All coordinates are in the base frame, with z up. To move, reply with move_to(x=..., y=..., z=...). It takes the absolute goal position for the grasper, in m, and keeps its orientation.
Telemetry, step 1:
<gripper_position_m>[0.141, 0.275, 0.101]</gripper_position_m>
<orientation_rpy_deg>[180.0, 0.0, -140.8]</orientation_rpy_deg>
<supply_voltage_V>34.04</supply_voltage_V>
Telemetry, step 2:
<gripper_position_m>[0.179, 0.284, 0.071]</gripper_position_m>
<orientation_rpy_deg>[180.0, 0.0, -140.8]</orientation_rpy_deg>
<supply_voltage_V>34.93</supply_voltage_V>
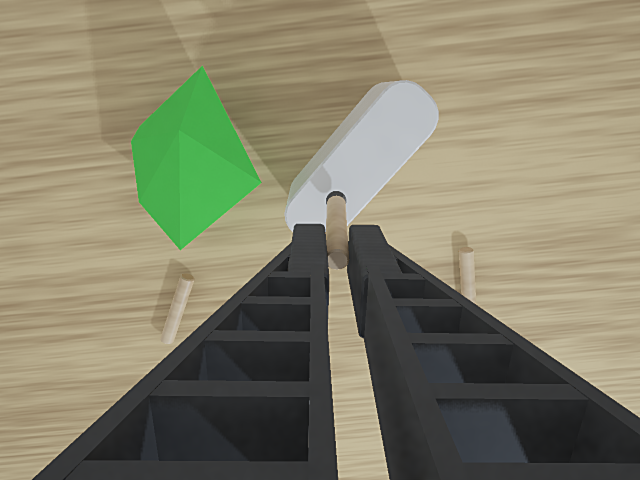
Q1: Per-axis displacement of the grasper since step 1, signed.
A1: [0.038, 0.009, -0.030]
